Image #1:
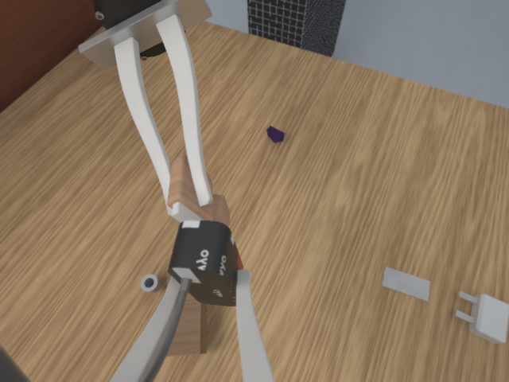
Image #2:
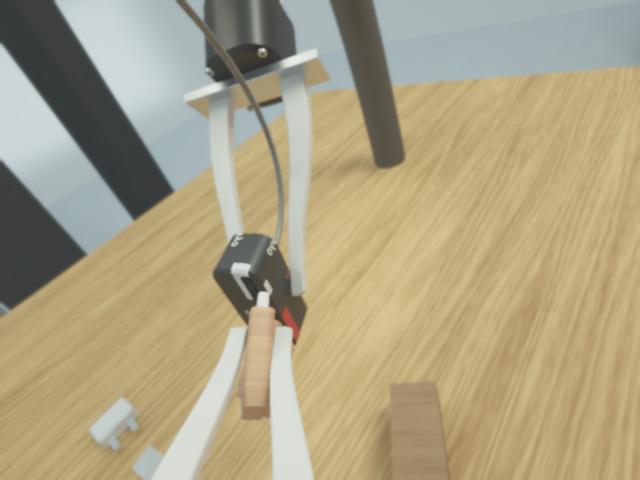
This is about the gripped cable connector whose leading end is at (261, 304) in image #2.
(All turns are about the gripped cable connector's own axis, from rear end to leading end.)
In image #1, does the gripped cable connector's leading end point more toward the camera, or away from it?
toward

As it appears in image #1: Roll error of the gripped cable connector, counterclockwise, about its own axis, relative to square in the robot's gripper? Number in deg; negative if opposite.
11
